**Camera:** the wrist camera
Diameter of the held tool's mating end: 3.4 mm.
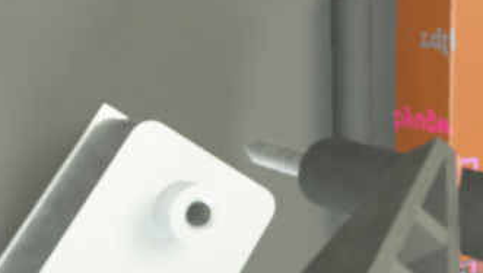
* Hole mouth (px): (200, 214)
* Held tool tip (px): (245, 147)
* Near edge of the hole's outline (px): (187, 212)
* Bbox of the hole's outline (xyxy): [187, 201, 213, 227]
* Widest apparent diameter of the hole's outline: 28 px
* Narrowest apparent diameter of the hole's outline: 25 px
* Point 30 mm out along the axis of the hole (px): (280, 234)
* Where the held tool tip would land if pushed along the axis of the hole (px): (125, 130)
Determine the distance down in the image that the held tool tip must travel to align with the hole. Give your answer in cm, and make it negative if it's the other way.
1.19
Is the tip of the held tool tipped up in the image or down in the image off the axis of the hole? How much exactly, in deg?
4° up
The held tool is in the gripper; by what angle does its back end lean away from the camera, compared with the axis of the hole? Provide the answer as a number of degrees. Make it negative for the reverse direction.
-2
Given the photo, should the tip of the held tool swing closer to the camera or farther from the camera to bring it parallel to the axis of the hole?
Closer
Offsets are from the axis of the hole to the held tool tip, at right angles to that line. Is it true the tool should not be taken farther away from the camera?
No
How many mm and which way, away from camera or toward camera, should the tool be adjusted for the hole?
17.2 mm away from the camera.
